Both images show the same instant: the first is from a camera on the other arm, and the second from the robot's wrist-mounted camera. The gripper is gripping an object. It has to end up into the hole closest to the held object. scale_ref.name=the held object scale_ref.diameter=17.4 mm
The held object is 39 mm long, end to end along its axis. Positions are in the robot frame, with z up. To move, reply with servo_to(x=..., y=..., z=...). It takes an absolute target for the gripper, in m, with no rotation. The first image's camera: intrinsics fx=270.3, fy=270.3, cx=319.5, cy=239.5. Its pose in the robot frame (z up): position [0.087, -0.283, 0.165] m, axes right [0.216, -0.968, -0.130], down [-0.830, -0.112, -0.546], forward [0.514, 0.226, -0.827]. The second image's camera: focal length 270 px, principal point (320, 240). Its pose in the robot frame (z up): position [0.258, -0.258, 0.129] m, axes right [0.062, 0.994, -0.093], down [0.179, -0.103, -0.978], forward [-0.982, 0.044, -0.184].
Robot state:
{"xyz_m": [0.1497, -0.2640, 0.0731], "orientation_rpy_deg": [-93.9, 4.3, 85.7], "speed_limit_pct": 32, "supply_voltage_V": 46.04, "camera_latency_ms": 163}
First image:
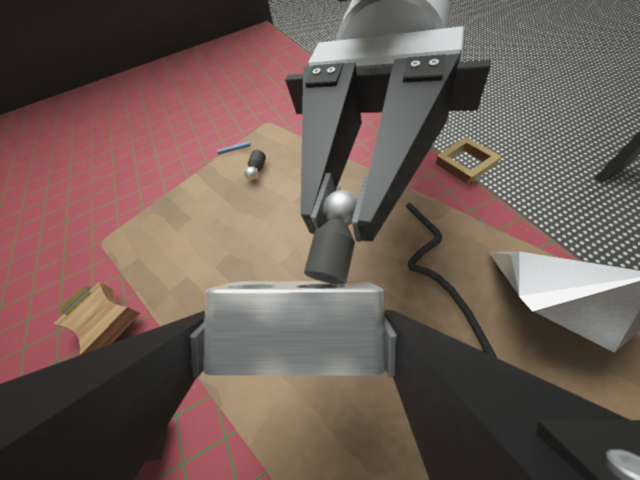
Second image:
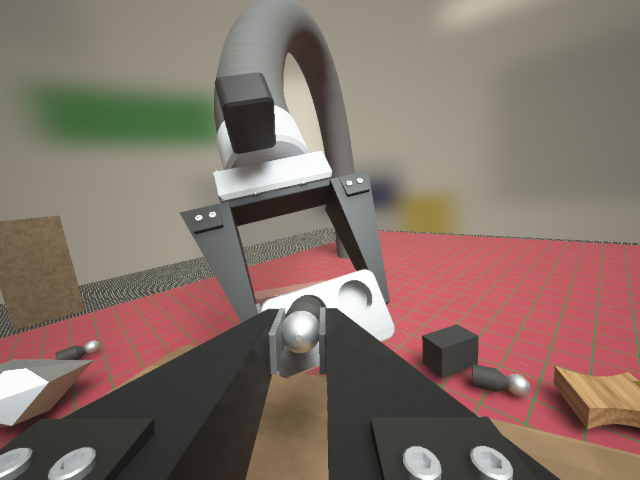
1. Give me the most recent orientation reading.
[-93.9, 4.3, 85.7]
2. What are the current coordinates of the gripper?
[0.1497, -0.2640, 0.0731]
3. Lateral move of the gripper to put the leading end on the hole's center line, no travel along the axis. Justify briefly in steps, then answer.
Now at [0.1497, -0.2640, 0.0731]
Move by [-0.0001, 0.0018, -0.0002]
x: 0.1497 - 0.0001 = 0.1496
y: -0.2640 + 0.0018 = -0.2622
z: 0.0731 - 0.0002 = 0.0729
Answer: servo_to(x=0.1496, y=-0.2622, z=0.0729)
